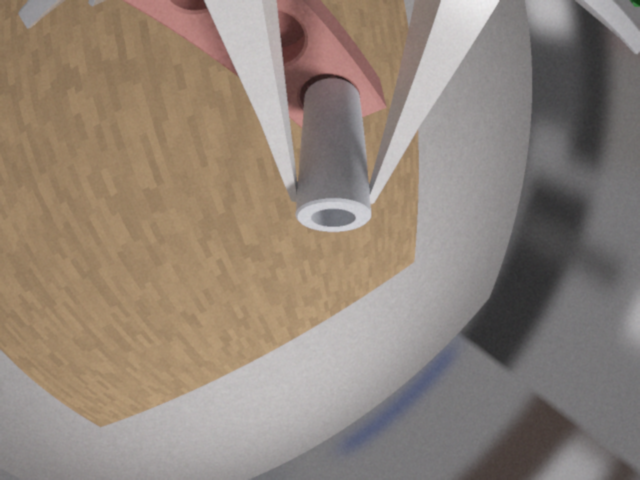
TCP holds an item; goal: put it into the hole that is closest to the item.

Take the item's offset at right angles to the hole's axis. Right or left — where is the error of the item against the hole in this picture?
Right
